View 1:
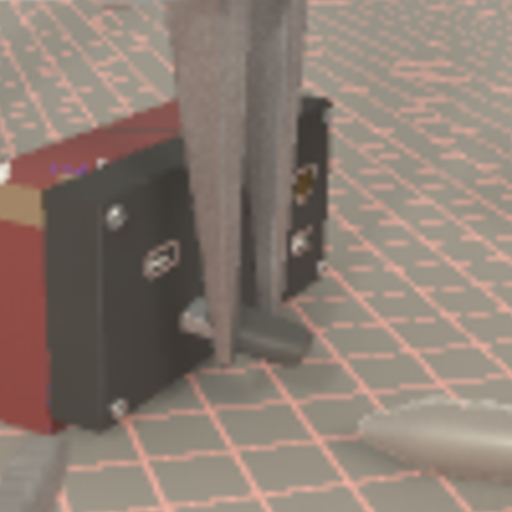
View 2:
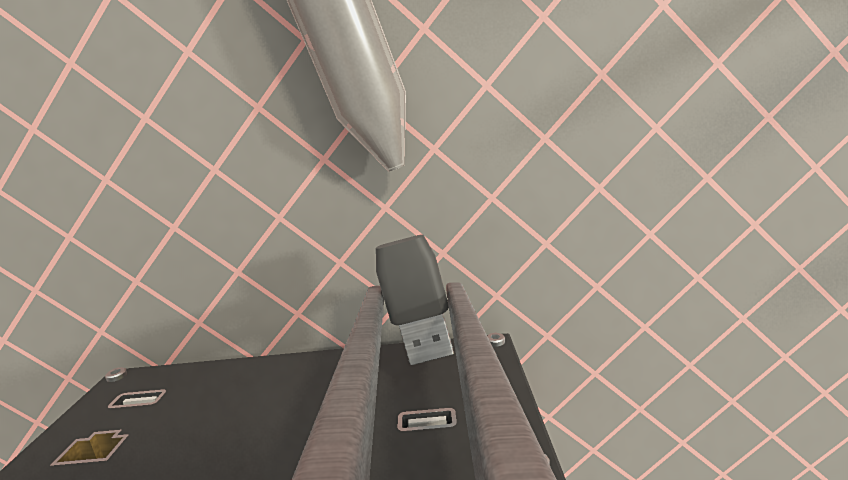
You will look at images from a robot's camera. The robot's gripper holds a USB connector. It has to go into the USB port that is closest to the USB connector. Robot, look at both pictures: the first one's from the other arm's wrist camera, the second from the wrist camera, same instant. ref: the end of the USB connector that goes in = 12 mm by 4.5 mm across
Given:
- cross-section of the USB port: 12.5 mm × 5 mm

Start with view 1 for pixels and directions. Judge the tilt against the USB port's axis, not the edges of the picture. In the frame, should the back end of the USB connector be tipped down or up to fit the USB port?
up

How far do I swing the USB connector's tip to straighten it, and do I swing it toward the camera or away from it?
12°, away from the camera

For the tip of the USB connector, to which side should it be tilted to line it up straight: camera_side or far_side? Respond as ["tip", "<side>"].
["tip", "far_side"]

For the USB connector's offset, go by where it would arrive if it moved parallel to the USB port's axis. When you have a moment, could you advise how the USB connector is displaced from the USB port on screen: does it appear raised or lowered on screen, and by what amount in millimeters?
Lowered, 12.1 mm

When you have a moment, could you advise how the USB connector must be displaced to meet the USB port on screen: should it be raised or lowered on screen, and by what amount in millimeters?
Raised, 12.1 mm

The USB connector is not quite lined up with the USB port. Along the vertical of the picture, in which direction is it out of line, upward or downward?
Downward

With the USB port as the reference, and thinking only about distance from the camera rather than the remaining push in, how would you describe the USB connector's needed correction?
Closer to the camera

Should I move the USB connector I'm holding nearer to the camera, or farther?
I should move it nearer.

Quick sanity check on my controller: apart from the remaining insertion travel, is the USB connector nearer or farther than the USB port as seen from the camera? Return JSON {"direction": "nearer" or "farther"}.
{"direction": "farther"}
